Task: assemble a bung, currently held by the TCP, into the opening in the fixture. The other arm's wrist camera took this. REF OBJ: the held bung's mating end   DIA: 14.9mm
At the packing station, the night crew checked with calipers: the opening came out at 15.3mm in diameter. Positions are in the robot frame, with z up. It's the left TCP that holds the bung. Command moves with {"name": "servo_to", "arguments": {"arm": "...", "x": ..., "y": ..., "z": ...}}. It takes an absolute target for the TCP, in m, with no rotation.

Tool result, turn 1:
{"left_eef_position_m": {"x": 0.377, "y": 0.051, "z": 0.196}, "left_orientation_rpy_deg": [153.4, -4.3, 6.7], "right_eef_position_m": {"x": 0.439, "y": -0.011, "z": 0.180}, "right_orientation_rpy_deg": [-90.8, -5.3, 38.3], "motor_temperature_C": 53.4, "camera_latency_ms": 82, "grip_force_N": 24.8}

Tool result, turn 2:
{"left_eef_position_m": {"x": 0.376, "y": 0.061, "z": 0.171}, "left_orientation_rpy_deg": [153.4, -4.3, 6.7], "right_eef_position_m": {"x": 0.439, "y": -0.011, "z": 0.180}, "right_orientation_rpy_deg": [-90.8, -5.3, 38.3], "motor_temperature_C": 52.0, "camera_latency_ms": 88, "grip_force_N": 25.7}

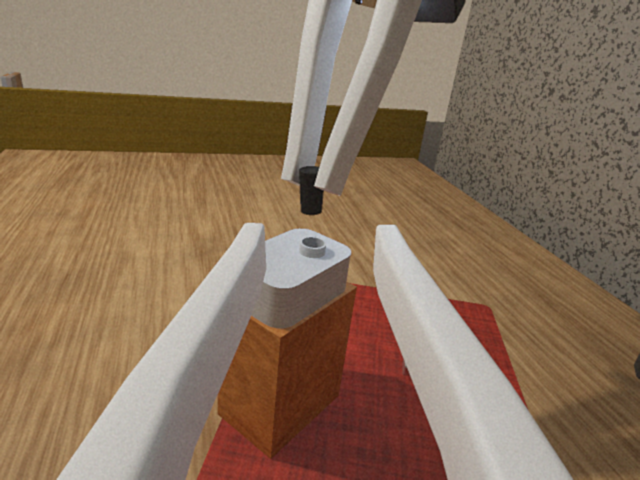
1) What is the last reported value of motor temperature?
52.0 C
